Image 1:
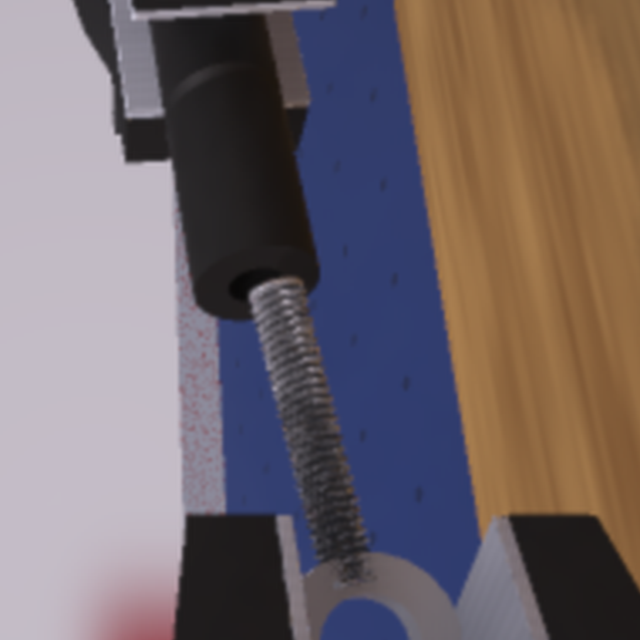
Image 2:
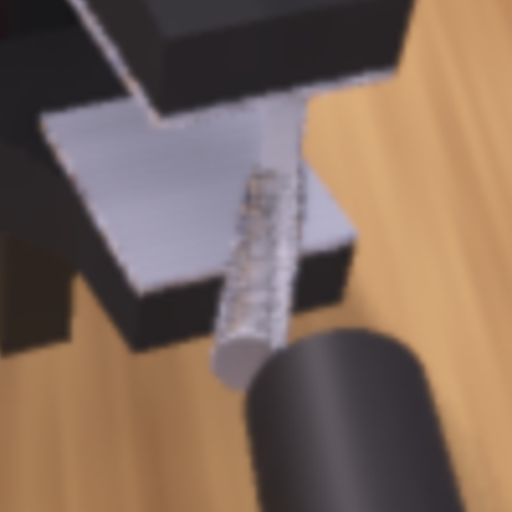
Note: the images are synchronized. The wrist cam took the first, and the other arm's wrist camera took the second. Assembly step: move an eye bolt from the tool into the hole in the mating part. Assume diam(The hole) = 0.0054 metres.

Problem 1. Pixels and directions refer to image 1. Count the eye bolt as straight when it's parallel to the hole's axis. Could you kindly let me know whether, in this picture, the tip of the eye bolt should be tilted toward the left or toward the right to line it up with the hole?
The tip should be tilted toward the right.

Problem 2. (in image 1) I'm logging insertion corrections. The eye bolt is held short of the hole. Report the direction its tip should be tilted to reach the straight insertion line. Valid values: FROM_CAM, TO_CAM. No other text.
FROM_CAM

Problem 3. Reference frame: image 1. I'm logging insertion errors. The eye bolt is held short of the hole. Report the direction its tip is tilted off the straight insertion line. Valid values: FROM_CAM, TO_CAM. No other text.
TO_CAM

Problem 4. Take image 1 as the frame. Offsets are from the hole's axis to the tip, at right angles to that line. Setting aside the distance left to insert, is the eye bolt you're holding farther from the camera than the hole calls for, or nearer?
Nearer

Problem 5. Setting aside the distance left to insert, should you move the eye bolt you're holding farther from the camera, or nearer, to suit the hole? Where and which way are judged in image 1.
Farther
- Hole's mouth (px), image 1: (256, 285)
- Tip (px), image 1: (275, 288)
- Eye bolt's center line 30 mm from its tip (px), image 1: (359, 620)
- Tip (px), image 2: (246, 363)
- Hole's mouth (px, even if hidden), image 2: (335, 401)
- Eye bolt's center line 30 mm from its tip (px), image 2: (279, 168)
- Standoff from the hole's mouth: 4.2 mm
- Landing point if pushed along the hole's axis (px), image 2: (253, 404)
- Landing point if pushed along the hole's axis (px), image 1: (267, 249)

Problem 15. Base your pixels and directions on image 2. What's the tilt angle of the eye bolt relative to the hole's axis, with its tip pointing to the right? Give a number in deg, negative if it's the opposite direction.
-10

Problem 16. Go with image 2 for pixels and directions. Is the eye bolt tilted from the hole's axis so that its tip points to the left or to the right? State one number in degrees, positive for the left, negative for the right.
10
